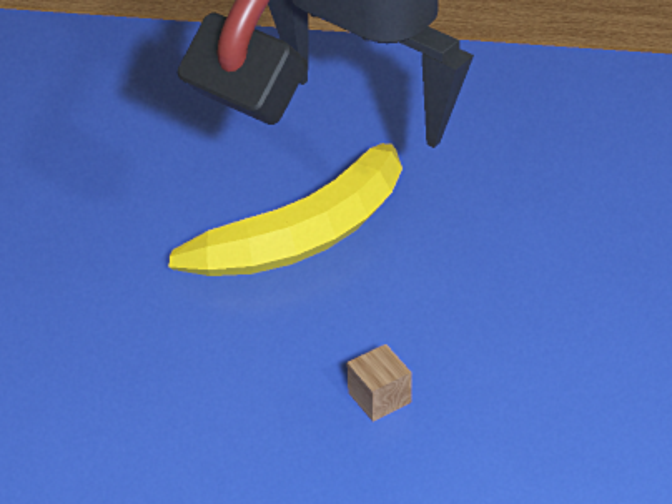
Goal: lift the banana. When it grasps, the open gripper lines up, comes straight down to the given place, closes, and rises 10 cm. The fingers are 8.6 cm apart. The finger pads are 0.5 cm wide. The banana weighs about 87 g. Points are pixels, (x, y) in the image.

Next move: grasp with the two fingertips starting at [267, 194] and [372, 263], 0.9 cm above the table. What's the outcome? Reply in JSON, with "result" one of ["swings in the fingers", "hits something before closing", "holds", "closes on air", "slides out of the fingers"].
{"result": "holds"}
